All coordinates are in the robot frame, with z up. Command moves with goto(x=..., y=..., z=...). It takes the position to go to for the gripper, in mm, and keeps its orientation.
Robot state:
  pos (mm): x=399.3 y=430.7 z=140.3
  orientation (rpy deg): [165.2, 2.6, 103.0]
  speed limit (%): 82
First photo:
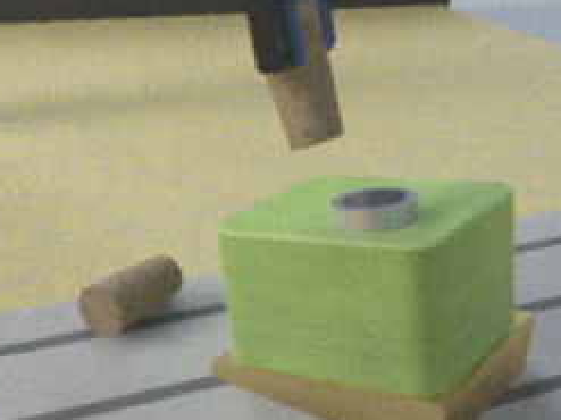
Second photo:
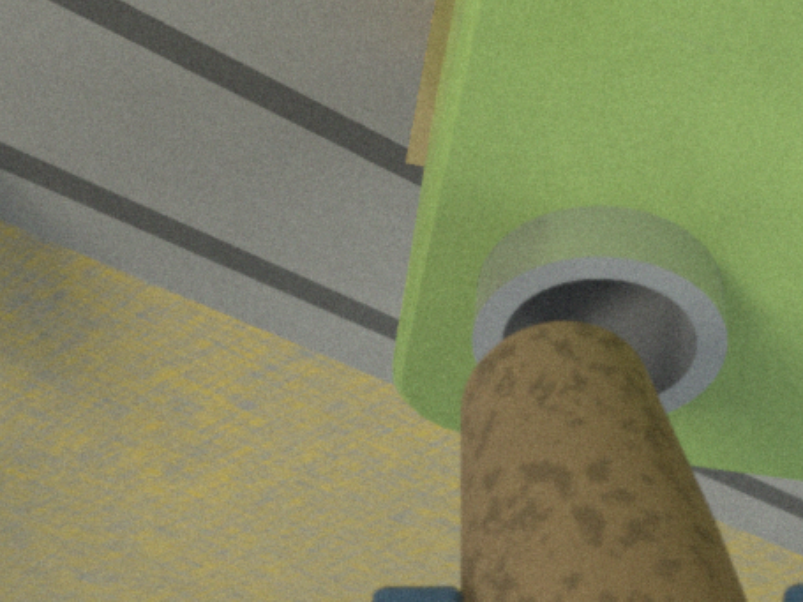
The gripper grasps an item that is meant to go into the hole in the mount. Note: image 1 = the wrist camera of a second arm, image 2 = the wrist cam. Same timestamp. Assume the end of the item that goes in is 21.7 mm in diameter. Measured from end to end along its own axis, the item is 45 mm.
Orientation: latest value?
[165.2, 2.6, 103.0]
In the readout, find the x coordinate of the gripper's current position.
399.3 mm
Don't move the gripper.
goto(x=399.3, y=430.7, z=140.3)
